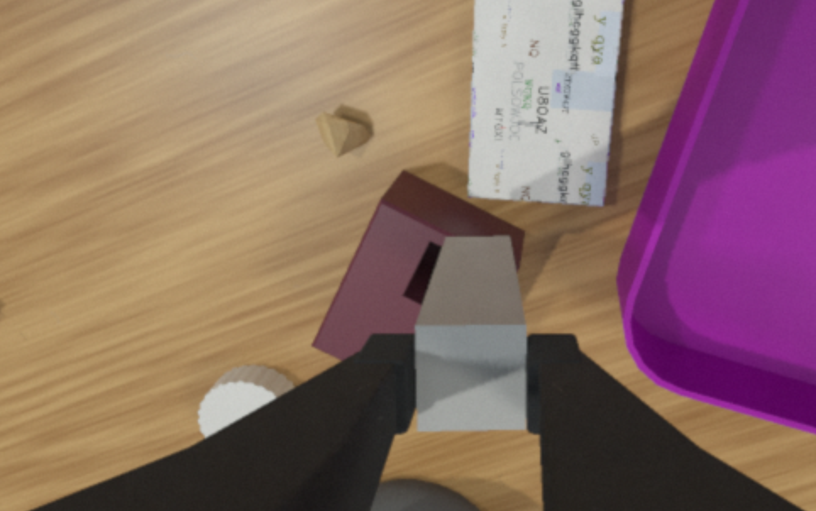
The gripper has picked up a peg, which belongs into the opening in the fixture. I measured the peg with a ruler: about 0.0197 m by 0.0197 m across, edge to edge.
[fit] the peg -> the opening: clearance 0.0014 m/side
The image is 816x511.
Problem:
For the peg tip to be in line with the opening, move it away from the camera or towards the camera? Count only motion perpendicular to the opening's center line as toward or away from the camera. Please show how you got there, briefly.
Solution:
Tip at x=478, y=267, opening at x=446, y=283
Gap along the axis ≈ 12.5 mm
Pushed straight in, it lands at x=482, y=253
Its miss has a component of 39.9 px towards the camera
Scale that way ≈ 2.79 px/mm
Offset = 39.9 / 2.79 = 14.3 mm
Answer: away
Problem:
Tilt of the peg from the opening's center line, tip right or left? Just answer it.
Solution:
left
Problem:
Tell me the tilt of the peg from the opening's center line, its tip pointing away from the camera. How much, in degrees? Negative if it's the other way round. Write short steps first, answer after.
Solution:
If it were straight, the peg would be seen about 23° from end-on
It's seen about 11° from end-on
Its back end leans 23 - 11 = 12° towards the camera, so its tip points away from the camera
Answer: 12
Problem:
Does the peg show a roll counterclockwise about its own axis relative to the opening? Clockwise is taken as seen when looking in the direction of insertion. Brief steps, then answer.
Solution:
Across its tip, its midline runs from x=446, y=268 to x=509, y=267
Matched to the opening, that would run from x=449, y=253 to x=506, y=281
So it's rolled about 27° counterclockwise
Answer: yes
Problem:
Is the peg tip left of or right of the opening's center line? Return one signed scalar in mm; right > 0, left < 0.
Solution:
8.1
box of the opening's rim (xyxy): [401, 240, 491, 324]
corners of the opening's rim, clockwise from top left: x=430, y=240, x=491, y=270, x=462, y=324, x=401, y=295
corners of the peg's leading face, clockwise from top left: x=445, y=236, x=509, y=236, x=509, y=298, x=446, y=299
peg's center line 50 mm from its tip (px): x=475, y=307
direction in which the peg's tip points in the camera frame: [-0.04, -0.15, 0.99]
